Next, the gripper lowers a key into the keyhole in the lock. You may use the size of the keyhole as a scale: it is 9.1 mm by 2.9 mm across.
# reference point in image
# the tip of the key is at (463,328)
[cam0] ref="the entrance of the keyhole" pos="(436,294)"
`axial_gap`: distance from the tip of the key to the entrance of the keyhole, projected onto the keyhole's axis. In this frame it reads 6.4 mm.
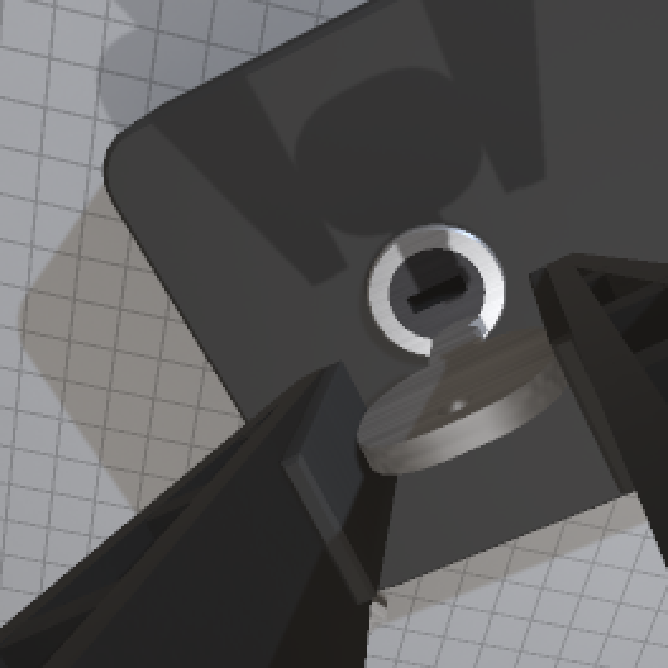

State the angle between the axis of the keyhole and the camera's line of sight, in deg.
20.4°
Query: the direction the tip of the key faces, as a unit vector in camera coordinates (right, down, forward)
[0.05, -0.23, 0.97]
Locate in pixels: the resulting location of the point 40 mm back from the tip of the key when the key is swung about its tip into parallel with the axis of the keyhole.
(482,471)
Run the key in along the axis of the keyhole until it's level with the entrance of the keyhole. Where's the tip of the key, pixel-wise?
(460,312)
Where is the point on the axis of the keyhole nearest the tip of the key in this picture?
(437,309)
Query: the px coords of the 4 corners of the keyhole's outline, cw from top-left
(405,298), (460,274), (468,290), (413,314)
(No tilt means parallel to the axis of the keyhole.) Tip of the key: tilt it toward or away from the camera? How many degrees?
Toward, 7.9°
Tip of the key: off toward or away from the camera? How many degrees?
Away, 7.9°
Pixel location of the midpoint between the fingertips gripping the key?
(461,374)
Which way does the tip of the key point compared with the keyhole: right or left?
Right
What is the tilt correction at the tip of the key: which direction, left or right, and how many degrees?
Left, 2.3°
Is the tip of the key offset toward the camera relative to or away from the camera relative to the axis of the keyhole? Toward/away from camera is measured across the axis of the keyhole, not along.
Away
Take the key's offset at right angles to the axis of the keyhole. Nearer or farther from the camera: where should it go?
nearer
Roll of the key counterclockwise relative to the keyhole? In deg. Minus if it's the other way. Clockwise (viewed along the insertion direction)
1.0
